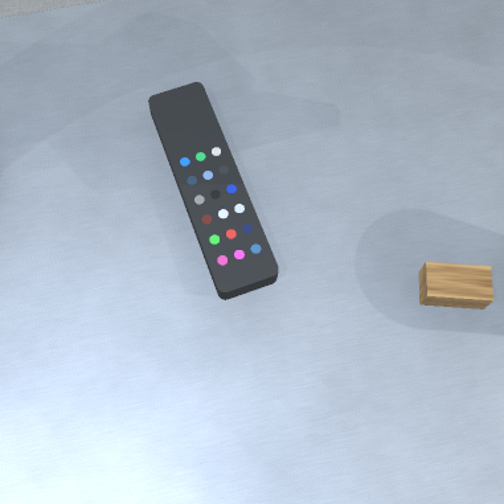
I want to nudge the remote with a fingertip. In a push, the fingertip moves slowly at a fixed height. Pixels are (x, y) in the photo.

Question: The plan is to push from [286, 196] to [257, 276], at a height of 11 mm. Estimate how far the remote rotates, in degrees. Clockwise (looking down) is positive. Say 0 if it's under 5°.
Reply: 15
